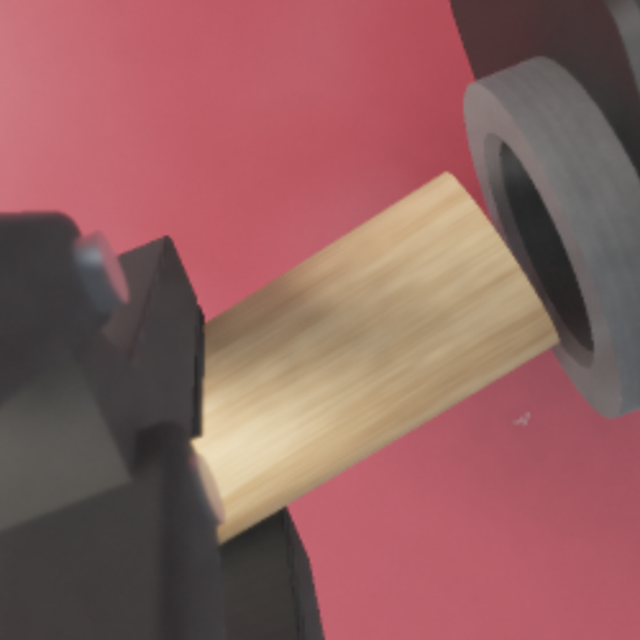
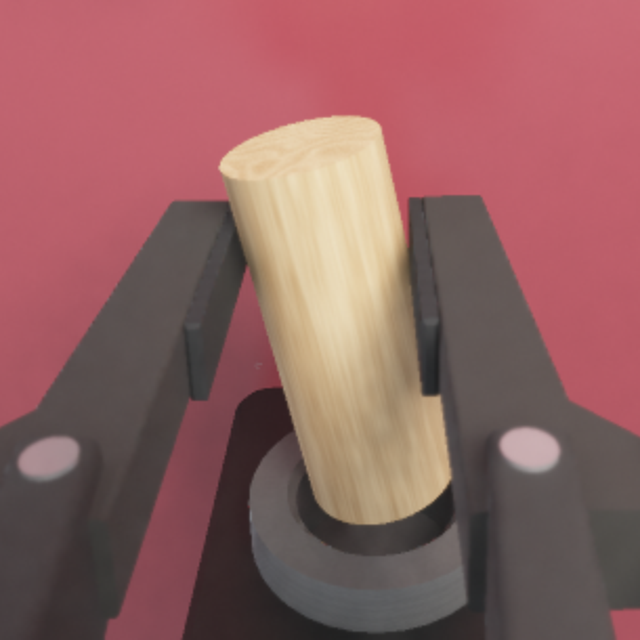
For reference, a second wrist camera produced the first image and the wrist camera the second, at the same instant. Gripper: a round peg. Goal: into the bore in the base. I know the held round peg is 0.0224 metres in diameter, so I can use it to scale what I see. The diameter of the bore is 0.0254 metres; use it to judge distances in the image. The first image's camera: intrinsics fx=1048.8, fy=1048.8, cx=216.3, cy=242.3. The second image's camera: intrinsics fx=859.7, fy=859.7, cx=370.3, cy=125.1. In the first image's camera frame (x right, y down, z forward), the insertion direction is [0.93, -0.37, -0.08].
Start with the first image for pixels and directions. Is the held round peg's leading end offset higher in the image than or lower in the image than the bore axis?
higher

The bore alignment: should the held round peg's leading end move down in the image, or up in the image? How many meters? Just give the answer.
down, 0.001 m

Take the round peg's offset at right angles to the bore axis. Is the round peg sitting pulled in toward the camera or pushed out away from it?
Pulled in toward the camera, 1 mm.

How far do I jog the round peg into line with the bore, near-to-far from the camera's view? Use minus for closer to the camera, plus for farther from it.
+1 mm

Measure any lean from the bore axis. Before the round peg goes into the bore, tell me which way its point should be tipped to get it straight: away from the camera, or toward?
Away

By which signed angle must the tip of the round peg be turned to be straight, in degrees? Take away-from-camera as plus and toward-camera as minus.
+4°

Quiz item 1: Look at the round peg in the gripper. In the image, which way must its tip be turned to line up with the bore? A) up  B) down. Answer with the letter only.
B

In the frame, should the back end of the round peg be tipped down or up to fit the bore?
up
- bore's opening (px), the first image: (535, 249)
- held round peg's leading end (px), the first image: (500, 256)
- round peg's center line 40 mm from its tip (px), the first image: (199, 441)
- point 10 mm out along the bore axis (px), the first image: (451, 282)
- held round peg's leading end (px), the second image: (383, 469)
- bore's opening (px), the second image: (376, 486)
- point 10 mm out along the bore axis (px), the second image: (375, 432)
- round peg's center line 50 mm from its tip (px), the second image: (307, 174)
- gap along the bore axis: 0.004 m
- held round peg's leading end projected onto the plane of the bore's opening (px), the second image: (383, 490)
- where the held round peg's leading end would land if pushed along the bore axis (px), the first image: (535, 242)
